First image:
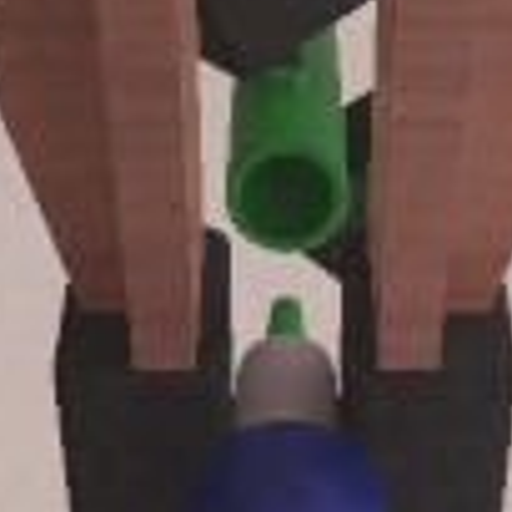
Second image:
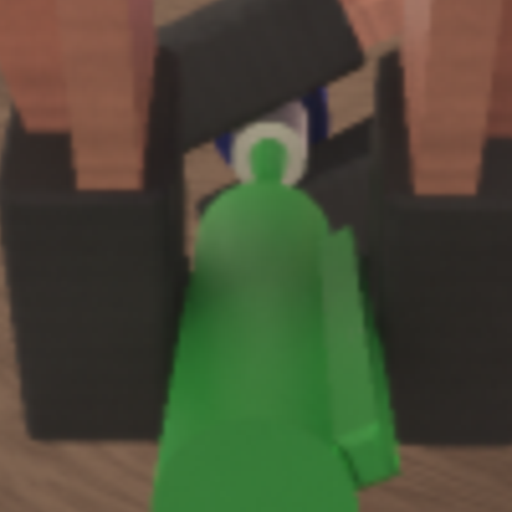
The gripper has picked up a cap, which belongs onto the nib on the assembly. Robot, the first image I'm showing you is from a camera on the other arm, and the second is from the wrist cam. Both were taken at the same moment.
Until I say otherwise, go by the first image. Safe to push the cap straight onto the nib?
Yes. It's lined up and straight, so push it straight on.
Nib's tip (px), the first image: (286, 309)
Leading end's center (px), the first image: (286, 198)
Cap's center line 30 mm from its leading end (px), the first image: (286, 65)
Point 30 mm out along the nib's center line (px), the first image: (286, 143)
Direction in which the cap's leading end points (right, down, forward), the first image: [0.00, 0.57, -0.82]
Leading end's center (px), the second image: (264, 245)
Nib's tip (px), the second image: (268, 183)
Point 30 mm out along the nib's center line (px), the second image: (264, 289)
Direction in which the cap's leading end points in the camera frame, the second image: [-0.01, -0.30, 0.95]
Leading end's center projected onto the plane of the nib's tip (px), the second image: (266, 183)
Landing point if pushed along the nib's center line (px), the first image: (286, 310)
